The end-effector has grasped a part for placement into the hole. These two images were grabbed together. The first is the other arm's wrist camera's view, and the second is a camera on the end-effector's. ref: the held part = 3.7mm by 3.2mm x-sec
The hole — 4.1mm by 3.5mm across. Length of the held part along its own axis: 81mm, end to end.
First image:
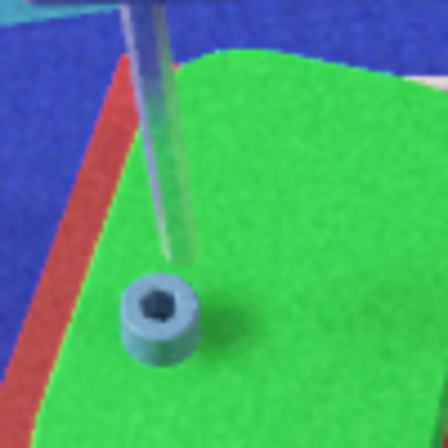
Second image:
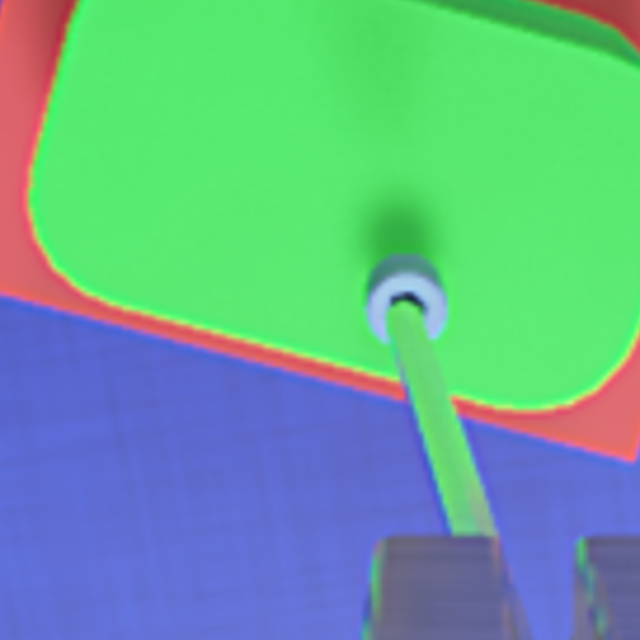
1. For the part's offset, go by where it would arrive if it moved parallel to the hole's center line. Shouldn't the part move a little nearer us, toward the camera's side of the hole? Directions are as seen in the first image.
Yes
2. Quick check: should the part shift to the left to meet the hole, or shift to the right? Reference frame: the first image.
It should shift to the left.
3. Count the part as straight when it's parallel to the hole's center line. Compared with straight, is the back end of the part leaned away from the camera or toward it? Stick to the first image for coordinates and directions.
Toward the camera
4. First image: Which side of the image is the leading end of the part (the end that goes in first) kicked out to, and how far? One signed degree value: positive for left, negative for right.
-3.9°
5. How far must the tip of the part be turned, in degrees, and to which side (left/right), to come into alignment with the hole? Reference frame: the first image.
3.9 degrees, left
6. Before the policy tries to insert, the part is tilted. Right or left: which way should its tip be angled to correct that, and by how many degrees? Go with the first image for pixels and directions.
Left, 3.9 degrees
